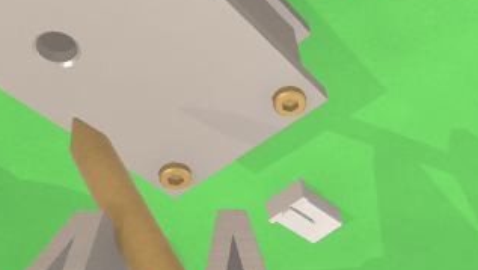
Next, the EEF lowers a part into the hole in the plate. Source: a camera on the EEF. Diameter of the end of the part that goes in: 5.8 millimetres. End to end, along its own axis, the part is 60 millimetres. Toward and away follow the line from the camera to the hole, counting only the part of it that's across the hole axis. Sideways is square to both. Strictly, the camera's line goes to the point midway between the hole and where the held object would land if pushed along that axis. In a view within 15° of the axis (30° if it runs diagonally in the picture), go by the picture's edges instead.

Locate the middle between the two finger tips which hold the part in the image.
(174,237)
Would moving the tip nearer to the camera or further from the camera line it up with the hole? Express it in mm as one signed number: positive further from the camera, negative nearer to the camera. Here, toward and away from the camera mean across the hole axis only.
1.8
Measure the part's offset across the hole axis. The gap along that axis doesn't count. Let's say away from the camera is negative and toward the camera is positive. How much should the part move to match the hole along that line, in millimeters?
-1.8 mm
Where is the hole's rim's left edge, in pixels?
(35,46)
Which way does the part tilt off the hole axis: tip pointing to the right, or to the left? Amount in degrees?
Left, 14°
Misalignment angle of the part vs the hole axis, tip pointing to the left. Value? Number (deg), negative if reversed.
14
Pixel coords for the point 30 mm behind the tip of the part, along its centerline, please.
(135,231)
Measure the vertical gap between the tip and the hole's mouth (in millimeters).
18.4 mm
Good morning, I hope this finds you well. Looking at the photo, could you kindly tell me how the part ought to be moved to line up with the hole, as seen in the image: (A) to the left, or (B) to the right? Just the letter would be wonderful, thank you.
A
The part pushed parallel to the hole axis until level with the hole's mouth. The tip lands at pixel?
(77,43)
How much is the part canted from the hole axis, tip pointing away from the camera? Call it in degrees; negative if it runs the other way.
16
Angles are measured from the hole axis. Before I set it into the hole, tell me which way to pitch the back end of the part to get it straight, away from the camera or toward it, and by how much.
Away from the camera by 16°
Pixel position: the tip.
(75,119)
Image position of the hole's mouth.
(56,49)
